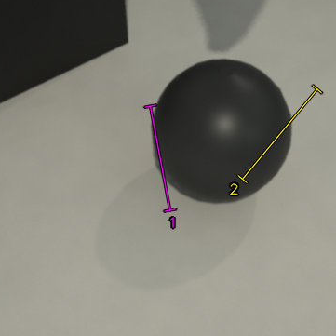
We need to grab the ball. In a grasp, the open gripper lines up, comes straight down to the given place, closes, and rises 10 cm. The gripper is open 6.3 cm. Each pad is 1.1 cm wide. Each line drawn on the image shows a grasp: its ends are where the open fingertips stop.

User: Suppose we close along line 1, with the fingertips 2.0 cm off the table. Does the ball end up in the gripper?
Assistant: No
